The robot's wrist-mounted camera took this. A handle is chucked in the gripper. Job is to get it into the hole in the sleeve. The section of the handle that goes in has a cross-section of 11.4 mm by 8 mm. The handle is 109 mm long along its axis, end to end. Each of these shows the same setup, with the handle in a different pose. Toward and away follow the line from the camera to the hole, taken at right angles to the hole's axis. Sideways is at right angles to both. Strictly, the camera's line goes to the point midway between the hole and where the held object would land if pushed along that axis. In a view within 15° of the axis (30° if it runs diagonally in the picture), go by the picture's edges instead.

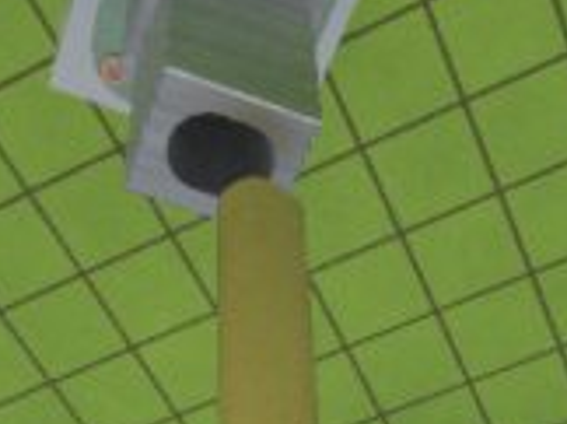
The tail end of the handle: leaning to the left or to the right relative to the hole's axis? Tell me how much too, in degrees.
0°
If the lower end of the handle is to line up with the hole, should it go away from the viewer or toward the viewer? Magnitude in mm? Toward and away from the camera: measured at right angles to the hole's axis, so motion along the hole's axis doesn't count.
2 mm toward
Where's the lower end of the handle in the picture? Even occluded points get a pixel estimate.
[260, 195]

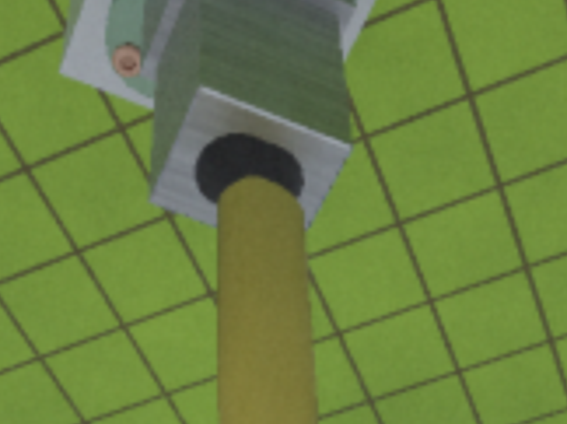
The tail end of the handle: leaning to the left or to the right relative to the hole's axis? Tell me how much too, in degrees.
0°
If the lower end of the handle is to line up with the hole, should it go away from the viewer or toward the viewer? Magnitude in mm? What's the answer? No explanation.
1 mm toward
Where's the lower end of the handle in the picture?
[260, 195]

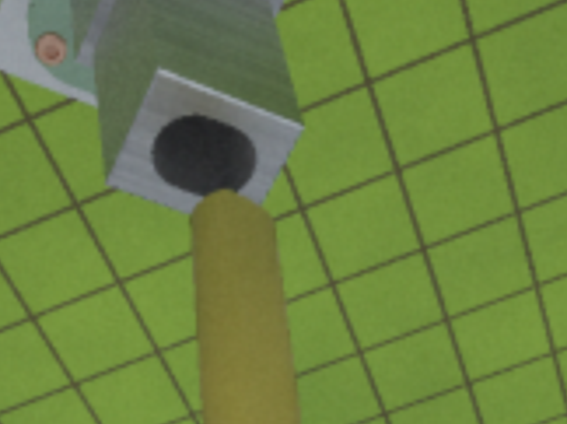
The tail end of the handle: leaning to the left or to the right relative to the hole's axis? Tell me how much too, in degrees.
3° left
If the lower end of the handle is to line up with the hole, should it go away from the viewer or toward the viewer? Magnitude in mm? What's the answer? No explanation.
2 mm toward
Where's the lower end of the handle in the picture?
[231, 209]

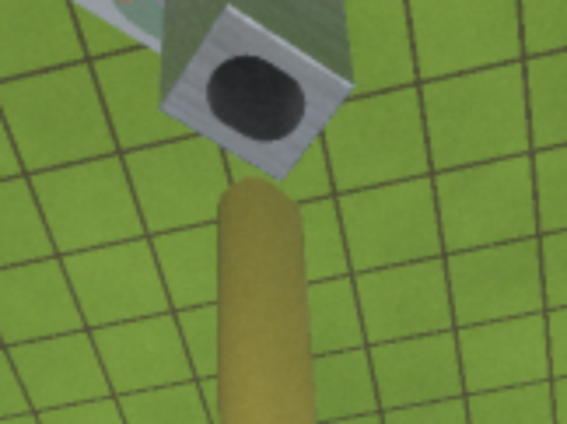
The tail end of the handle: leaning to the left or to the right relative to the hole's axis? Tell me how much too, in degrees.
0°
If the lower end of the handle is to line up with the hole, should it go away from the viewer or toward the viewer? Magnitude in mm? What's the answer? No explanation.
0 mm
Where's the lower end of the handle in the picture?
[259, 196]

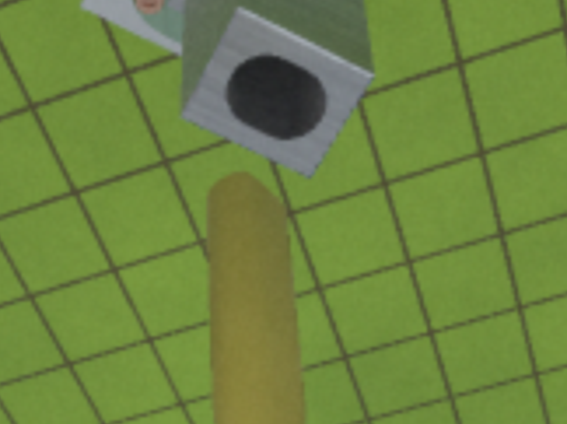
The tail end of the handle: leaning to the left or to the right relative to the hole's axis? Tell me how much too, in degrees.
1° right
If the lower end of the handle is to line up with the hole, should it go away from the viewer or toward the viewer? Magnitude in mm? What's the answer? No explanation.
0 mm
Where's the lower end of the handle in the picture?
[245, 192]

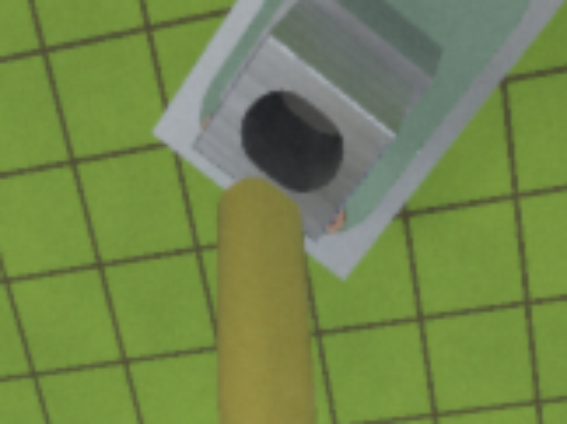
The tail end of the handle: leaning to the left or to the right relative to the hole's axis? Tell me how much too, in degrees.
18° right
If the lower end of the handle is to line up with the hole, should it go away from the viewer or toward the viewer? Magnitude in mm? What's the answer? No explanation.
5 mm toward
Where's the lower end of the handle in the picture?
[259, 196]

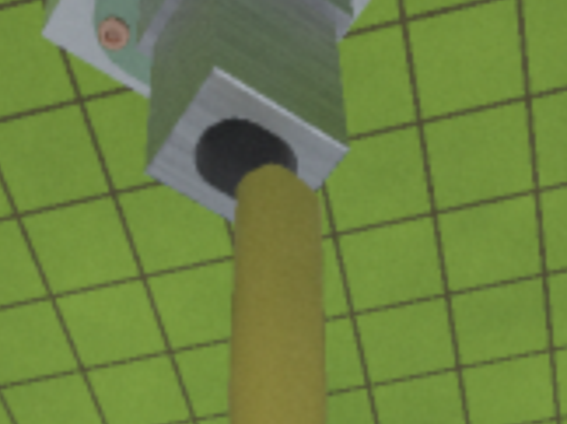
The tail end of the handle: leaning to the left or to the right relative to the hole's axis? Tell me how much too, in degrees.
2° left
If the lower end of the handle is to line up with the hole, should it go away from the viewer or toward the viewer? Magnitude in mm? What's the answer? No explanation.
3 mm away
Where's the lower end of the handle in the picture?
[278, 184]

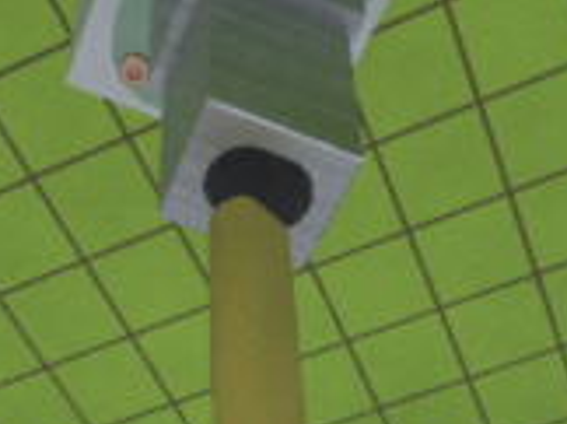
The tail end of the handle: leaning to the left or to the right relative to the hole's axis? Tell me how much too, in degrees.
1° right
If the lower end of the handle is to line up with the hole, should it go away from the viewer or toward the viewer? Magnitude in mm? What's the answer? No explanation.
4 mm toward
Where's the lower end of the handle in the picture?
[248, 217]
